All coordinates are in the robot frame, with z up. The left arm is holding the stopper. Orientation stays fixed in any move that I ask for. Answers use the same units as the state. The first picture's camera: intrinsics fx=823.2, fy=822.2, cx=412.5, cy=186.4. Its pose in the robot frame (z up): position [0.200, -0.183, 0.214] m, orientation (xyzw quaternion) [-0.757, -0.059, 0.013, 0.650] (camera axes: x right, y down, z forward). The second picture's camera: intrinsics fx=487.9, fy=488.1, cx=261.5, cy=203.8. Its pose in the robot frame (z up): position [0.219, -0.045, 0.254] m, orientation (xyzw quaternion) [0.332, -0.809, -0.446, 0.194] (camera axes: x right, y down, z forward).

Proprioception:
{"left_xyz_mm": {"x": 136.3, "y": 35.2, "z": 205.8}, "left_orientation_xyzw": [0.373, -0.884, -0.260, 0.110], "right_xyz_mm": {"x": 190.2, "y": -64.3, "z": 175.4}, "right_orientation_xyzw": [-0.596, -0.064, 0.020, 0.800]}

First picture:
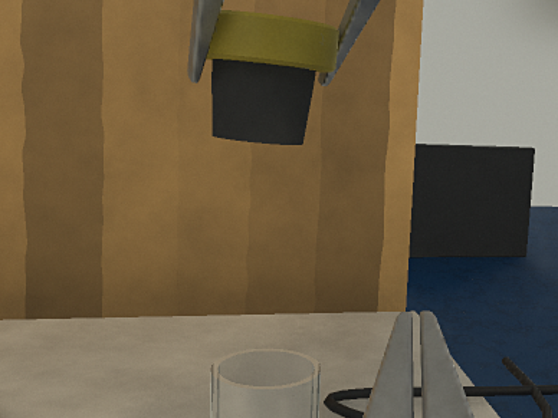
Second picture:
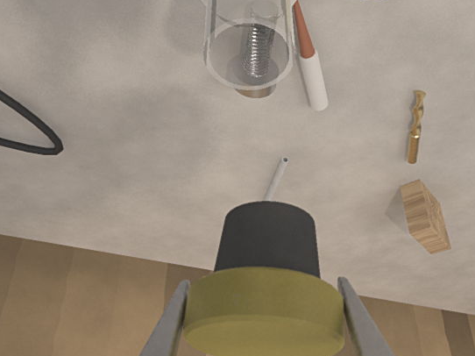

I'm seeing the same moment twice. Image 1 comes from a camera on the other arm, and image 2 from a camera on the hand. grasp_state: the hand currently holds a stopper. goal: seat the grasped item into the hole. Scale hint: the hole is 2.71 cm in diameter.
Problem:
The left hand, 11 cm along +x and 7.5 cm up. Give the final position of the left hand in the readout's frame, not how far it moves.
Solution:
{"x": 246.3, "y": 35.2, "z": 280.8}
